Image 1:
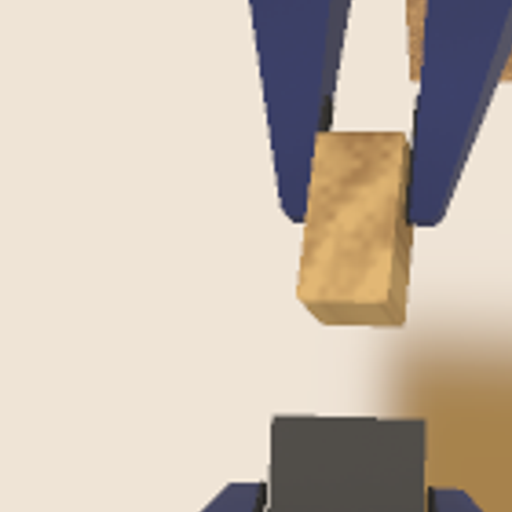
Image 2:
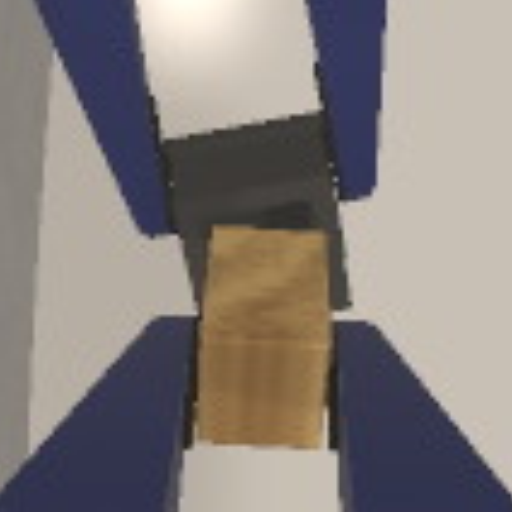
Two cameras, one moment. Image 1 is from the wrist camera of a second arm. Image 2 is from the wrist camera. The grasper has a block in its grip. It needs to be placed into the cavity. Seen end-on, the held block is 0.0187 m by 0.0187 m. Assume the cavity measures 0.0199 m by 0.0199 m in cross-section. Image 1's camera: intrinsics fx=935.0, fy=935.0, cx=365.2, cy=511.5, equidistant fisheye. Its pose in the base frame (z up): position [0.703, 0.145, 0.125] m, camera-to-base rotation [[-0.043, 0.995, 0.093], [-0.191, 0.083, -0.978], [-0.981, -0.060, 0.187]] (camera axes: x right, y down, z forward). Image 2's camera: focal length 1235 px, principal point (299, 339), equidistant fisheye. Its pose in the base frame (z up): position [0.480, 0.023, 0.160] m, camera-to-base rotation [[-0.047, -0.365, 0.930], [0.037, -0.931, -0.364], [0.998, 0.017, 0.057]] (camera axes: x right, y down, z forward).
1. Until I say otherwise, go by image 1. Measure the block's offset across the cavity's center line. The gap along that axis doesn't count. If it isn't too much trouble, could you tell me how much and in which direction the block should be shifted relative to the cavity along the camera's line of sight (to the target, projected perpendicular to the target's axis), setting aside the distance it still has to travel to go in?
8.9 mm away from the camera
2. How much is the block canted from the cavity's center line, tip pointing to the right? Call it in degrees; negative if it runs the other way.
-4
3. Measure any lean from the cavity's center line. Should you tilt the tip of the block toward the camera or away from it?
toward
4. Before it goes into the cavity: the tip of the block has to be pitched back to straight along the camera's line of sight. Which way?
Toward the lens
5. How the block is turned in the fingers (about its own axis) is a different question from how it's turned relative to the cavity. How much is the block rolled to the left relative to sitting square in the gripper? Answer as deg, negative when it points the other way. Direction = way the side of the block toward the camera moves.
2
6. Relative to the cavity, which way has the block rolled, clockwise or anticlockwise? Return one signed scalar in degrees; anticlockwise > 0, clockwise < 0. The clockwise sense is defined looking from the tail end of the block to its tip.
-14
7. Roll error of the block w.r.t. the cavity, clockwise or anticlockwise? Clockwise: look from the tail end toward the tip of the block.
clockwise
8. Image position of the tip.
(351, 314)
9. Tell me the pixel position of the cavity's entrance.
(348, 431)
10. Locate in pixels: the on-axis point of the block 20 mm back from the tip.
(361, 224)
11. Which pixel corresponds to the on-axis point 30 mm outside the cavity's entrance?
(352, 296)
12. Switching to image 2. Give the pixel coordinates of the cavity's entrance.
(264, 257)
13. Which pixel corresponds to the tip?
(265, 276)
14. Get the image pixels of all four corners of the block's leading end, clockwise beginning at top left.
(216, 228), (320, 234), (311, 323), (211, 317)
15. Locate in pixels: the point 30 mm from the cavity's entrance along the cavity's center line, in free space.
(276, 341)
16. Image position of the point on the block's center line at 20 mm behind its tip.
(263, 335)
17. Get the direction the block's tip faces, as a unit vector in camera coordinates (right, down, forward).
[-0.01, -0.51, 0.86]
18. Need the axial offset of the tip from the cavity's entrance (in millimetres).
22.9
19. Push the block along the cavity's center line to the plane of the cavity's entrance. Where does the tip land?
(256, 216)
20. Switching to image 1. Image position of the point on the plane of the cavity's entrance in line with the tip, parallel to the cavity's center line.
(348, 423)
